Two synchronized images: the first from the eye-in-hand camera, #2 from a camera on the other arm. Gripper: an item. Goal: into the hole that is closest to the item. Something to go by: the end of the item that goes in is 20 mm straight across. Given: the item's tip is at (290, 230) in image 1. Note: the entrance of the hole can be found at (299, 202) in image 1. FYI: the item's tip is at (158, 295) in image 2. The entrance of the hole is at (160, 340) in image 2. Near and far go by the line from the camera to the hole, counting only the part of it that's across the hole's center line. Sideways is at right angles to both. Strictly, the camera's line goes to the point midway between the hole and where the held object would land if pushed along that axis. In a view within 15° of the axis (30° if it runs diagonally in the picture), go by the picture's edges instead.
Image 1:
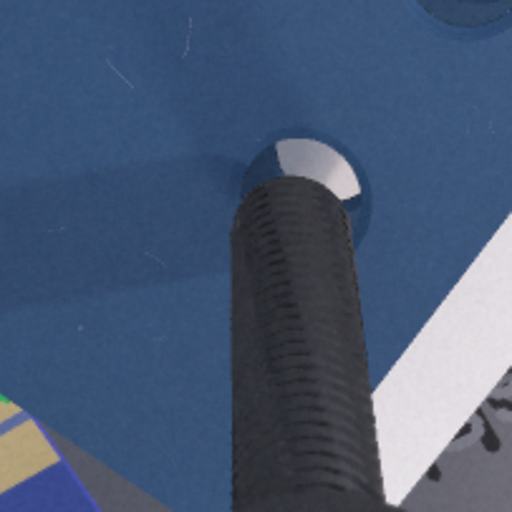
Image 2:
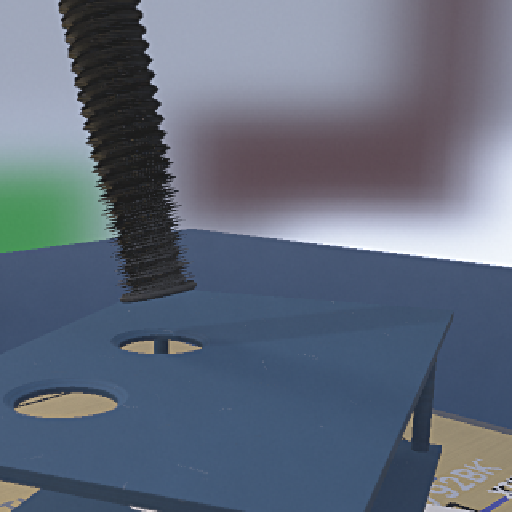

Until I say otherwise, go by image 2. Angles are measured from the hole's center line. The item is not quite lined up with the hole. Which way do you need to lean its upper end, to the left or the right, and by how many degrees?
To the right, 11°

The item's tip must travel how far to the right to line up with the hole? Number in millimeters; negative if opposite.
0.4

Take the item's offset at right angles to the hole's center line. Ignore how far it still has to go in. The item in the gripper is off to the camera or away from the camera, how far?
Away from the camera, 1.7 mm.

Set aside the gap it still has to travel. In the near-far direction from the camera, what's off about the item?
It's too far from the camera.

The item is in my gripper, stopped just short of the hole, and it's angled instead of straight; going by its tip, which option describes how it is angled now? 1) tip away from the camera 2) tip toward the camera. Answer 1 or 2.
2

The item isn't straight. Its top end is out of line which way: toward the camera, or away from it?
away

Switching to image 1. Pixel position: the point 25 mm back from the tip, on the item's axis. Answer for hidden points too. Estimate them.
(295, 302)

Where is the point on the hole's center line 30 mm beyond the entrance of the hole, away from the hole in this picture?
(272, 251)

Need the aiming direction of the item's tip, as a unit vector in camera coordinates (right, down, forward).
[-0.05, -0.63, 0.77]

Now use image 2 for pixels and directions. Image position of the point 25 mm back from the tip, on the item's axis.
(138, 194)

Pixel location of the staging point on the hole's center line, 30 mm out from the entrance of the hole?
(160, 217)

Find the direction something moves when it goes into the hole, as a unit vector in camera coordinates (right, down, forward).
[0.01, 0.97, 0.26]

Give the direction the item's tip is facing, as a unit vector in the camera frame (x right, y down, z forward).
[0.20, 0.97, 0.11]

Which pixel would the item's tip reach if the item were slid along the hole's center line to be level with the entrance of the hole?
(159, 338)

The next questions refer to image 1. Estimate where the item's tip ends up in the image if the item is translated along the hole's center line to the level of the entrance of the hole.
(299, 213)
